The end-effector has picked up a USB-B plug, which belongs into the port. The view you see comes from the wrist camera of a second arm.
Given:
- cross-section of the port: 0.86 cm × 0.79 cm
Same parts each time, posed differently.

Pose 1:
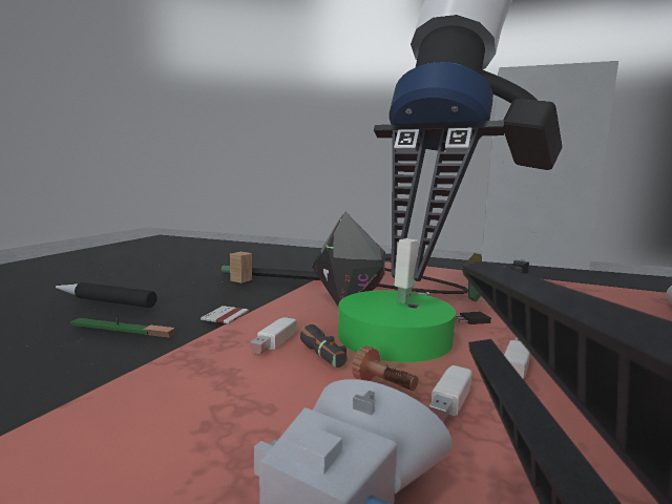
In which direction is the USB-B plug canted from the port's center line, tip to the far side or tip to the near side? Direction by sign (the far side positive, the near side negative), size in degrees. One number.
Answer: 0
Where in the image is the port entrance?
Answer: (412, 305)

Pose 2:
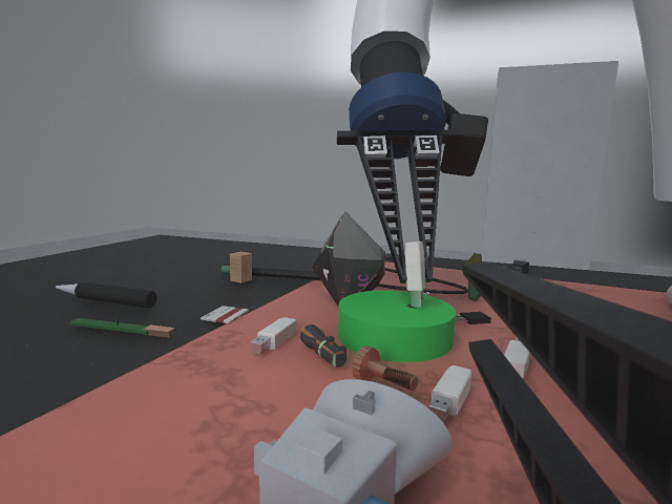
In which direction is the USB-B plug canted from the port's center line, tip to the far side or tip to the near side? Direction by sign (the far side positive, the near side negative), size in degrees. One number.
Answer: -5
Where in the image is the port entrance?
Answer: (412, 305)

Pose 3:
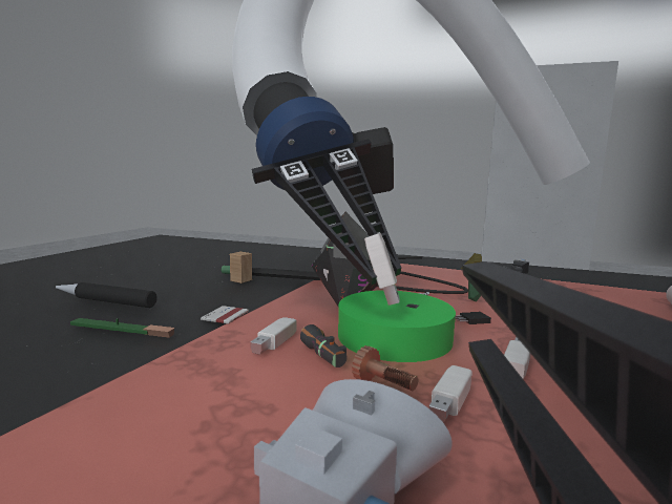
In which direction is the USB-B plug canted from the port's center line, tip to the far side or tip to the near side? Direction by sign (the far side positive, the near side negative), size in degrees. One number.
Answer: -6
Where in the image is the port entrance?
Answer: (412, 305)

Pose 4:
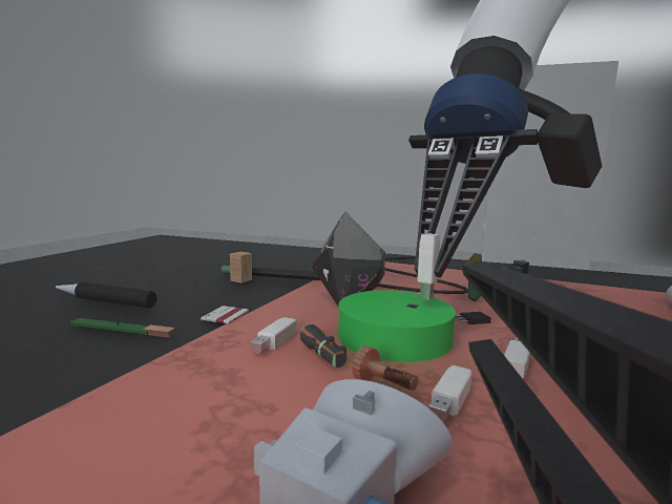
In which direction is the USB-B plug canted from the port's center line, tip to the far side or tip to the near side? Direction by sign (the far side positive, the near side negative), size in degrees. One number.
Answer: -2
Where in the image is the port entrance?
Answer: (412, 305)

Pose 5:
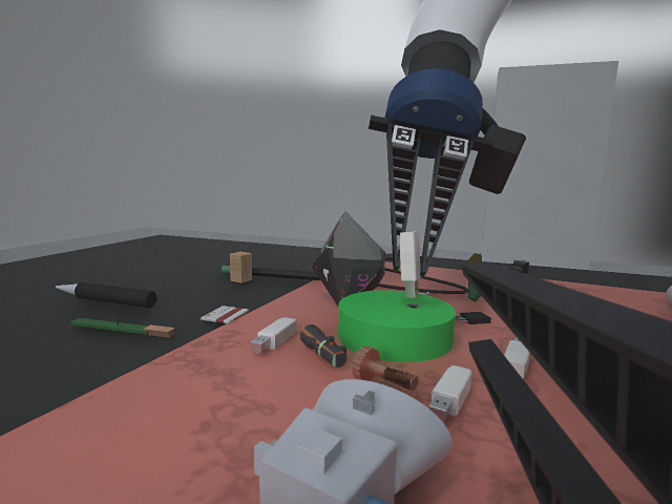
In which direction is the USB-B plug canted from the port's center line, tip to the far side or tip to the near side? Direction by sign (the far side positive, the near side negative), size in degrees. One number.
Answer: -5
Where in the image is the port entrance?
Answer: (412, 305)

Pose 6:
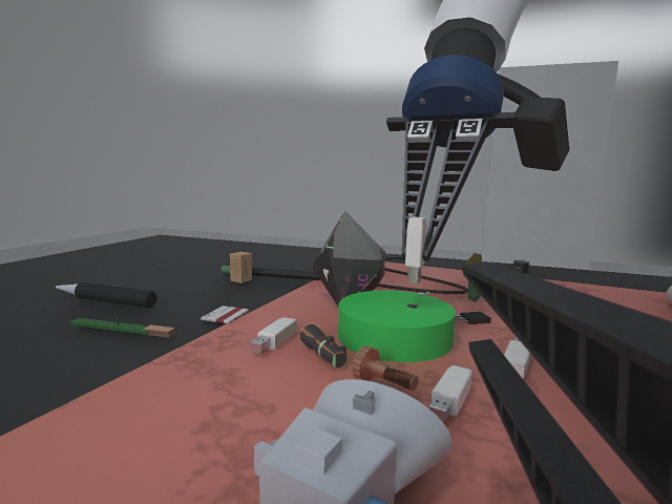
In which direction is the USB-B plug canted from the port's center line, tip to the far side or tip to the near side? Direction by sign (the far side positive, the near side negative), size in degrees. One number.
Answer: 0
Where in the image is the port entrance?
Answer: (412, 305)

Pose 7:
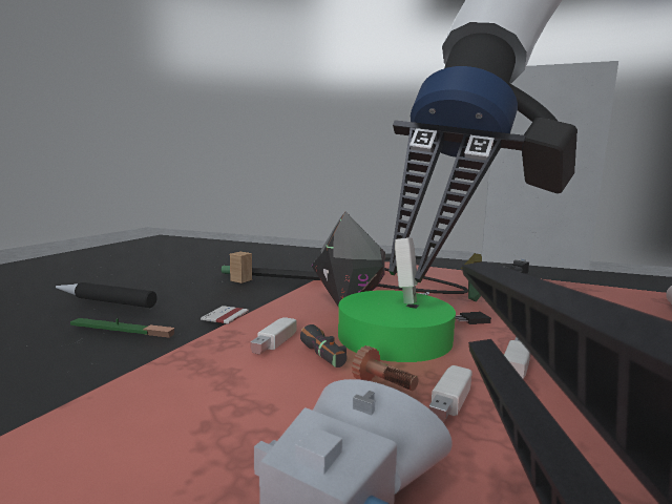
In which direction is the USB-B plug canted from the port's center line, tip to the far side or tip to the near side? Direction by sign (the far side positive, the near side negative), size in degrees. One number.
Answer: -7
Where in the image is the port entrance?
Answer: (412, 305)

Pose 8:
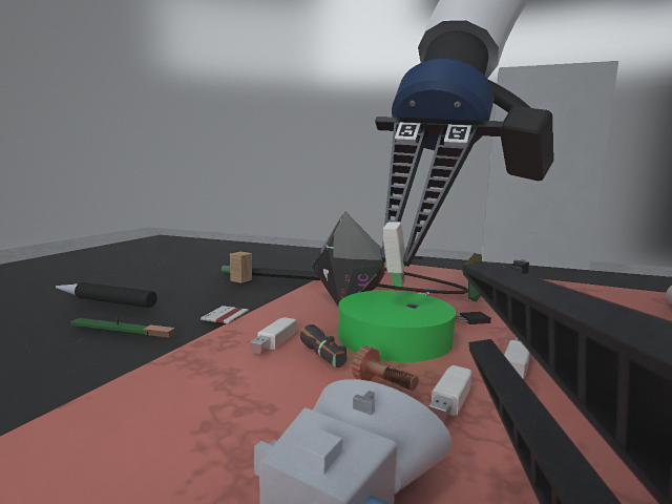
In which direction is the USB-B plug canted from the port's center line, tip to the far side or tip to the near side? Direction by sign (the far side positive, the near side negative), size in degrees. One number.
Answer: 16
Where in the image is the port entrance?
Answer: (412, 305)
